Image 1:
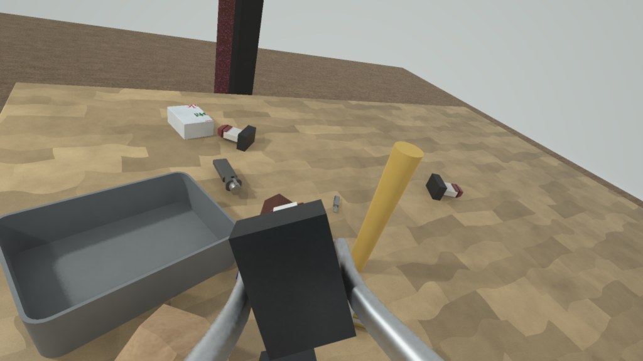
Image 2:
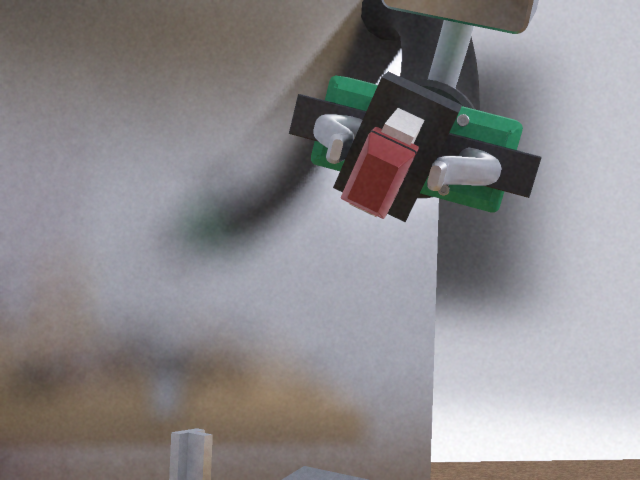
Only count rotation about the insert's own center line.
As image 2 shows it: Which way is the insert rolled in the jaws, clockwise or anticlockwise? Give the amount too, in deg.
Clockwise, 10.6 degrees

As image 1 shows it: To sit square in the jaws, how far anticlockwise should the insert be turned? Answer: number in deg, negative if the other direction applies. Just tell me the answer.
-10.6

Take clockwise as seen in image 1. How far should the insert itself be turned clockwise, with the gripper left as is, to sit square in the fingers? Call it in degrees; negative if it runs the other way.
10.6
